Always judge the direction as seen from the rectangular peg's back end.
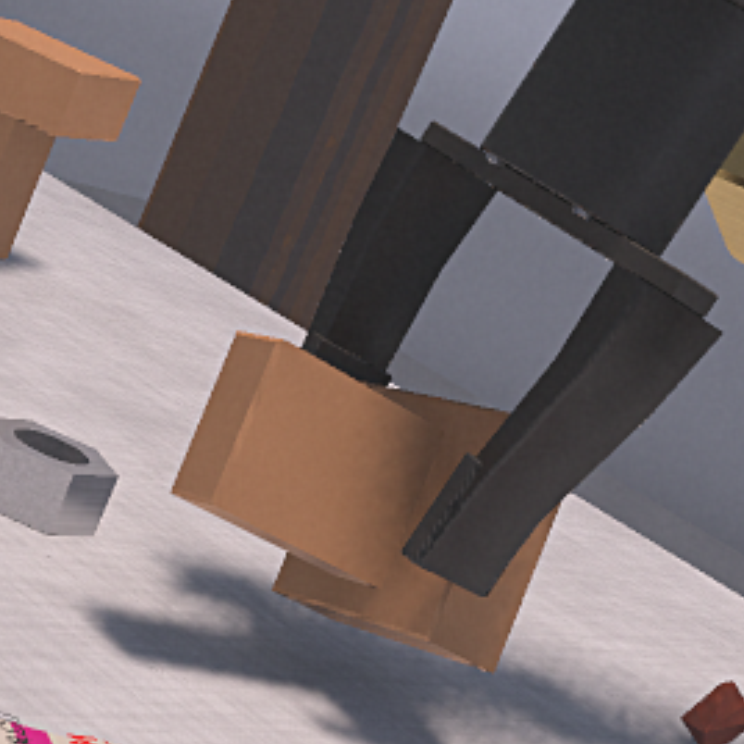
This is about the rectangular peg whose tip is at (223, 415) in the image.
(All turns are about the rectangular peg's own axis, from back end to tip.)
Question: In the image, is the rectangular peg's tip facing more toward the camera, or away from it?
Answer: toward

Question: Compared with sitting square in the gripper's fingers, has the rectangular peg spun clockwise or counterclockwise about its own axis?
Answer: clockwise
